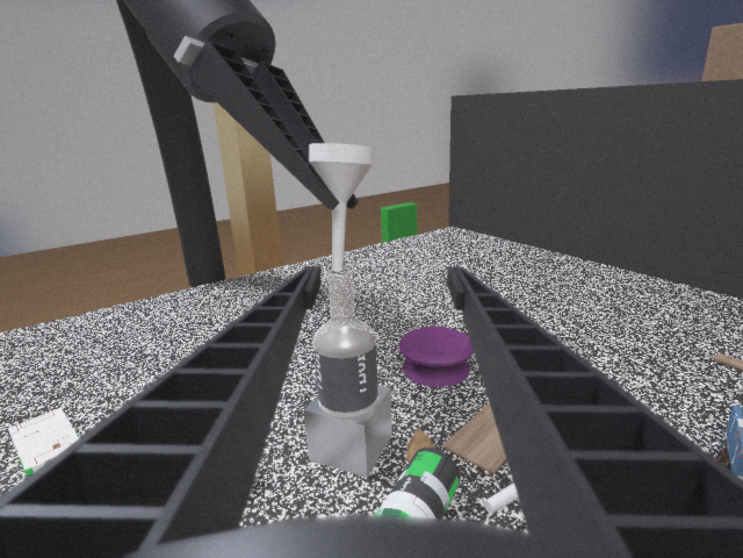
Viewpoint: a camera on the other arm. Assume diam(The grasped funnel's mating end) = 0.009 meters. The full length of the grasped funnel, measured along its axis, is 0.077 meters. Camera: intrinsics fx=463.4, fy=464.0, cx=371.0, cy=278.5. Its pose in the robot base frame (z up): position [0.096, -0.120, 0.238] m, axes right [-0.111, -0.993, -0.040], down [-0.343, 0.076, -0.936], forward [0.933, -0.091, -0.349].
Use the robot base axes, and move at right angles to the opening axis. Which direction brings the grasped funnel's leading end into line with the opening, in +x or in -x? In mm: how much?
Can't tell exactly from this view: somewhere between 8 mm -x and 2 mm +x. I'd look again from closer, or from another side.
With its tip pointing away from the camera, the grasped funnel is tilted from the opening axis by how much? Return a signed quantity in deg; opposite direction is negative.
-9
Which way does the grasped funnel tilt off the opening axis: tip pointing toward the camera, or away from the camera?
Toward
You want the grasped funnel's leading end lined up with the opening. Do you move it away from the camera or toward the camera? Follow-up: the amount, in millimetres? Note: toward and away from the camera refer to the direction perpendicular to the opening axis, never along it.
Hard to tell from this view: probably between 8 mm toward and 2 mm away. I'd look again from closer, or from another side.
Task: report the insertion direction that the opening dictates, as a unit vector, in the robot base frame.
[0.00, 0.00, -1.00]
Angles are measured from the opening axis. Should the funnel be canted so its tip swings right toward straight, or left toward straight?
Right
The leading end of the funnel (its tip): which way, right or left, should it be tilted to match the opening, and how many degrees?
Right, 6°
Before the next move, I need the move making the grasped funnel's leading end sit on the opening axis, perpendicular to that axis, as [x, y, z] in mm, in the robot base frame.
[-0.7, -1.7, 0.0]
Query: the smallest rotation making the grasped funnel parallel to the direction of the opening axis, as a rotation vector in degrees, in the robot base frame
[-6, -9, 0]
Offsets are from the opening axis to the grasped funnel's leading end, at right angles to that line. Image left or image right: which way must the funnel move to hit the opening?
Image right
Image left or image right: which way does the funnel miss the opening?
Image left
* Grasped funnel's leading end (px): [337, 270]
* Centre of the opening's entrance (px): [340, 271]
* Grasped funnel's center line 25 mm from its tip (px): [338, 231]
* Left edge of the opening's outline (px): [331, 272]
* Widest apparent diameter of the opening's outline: 17 px
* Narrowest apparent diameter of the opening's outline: 6 px
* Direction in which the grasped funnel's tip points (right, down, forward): [-0.05, 0.98, 0.19]
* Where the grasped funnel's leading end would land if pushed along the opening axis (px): [337, 271]
